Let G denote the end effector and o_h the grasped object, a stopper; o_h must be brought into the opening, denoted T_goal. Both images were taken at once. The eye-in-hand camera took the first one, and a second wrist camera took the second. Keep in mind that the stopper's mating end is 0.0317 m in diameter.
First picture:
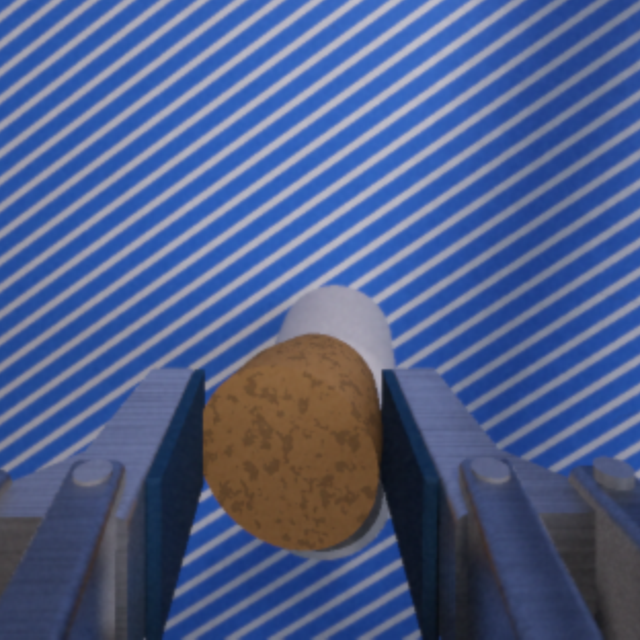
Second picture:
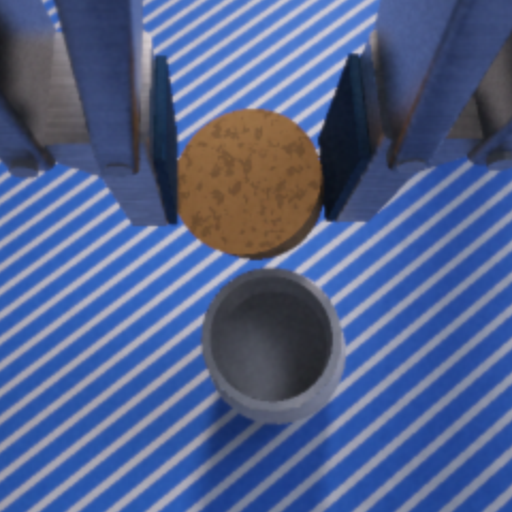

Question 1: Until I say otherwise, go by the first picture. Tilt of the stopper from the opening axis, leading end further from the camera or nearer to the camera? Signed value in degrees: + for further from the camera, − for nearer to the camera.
-4

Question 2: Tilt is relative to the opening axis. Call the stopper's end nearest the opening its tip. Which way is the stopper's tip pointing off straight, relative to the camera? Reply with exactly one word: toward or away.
toward

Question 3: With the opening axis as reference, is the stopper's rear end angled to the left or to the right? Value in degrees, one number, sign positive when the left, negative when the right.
+10

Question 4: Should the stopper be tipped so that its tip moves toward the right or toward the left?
Its tip should move toward the left.

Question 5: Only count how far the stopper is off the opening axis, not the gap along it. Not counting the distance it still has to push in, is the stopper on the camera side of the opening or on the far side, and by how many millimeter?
On the camera side, 31 mm.

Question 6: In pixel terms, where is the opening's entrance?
(317, 487)

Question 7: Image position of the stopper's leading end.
(320, 389)

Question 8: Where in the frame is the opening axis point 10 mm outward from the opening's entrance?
(313, 514)

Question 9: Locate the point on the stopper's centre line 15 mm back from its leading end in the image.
(300, 426)

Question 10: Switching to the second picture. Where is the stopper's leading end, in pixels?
(269, 207)

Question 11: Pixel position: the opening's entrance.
(270, 336)

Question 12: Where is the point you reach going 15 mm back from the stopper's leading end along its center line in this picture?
(256, 191)

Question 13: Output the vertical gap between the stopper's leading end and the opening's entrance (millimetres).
14

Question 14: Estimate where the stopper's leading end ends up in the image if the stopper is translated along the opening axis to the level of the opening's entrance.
(271, 223)

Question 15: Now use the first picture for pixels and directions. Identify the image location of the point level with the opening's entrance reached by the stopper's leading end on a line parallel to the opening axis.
(324, 362)
